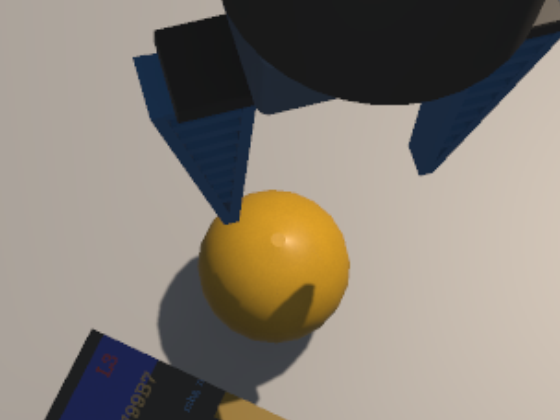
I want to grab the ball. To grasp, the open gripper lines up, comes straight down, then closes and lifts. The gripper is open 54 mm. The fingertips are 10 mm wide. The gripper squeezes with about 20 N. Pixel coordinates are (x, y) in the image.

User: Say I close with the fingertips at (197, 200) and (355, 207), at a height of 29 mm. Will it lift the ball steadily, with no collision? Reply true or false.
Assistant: false
